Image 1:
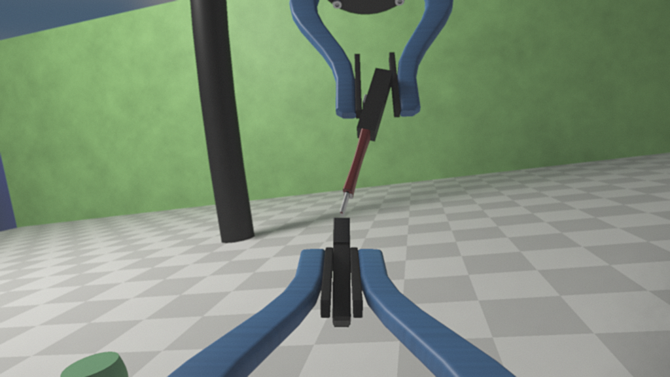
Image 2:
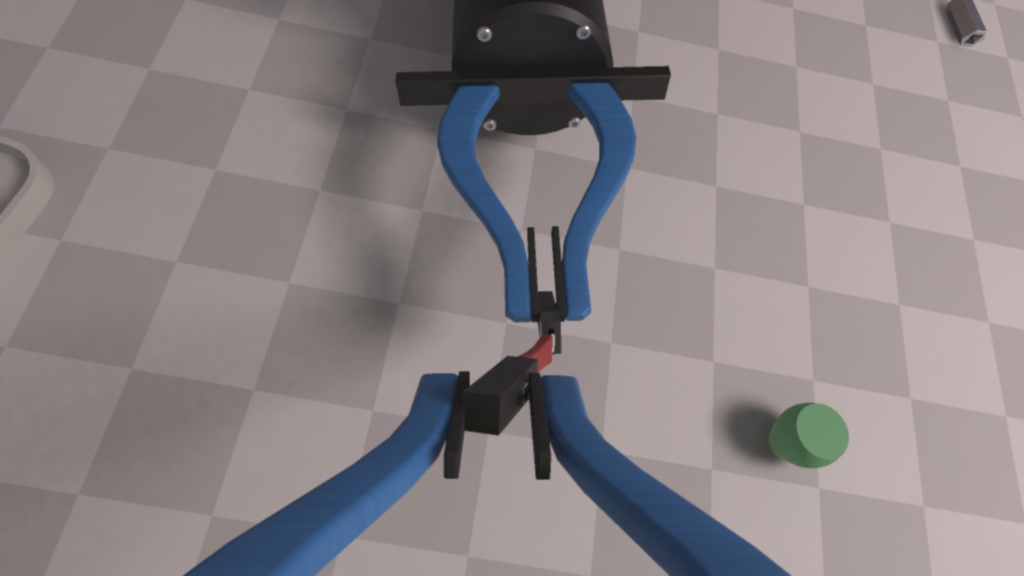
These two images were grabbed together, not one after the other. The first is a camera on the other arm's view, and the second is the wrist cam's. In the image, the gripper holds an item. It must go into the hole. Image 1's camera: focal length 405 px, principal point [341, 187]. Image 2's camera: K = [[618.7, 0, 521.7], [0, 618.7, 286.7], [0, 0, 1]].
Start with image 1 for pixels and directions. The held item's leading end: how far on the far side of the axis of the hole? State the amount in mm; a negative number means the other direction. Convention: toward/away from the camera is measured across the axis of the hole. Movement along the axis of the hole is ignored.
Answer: 0.0
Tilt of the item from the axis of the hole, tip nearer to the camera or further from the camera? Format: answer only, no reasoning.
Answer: further
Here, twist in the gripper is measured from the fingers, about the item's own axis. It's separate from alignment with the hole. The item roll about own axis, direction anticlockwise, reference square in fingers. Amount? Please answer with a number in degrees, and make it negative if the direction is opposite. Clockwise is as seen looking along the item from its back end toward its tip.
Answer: -1
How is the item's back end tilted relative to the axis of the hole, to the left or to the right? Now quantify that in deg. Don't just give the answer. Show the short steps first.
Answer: Tip at [341, 214]
50 mm back along its center line: [378, 94]
If it were straight, that would be at [341, 103]
The difference has a component of 35.6 px to the right
At about 2.58 px/mm, that's 35.6 / 2.58 = 13.8 mm
Its back end leans asin(13.8 / 50) = 16° that way, so its tip points to the left
Final answer: right, 16 deg
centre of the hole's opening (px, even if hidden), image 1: [341, 224]
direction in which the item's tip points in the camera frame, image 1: [-0.28, 0.88, -0.39]
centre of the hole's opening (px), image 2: [551, 338]
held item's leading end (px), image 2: [552, 343]
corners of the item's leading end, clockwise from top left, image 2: [550, 333], [554, 334], [553, 352], [550, 351]
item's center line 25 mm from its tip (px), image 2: [529, 365]
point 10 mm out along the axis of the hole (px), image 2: [554, 351]
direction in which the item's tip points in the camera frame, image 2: [0.25, -0.12, 0.96]
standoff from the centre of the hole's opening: 3.7 mm
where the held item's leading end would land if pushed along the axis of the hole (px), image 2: [551, 338]
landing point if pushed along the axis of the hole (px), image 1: [341, 224]
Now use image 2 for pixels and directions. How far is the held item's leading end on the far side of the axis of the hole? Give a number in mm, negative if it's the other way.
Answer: 0.0
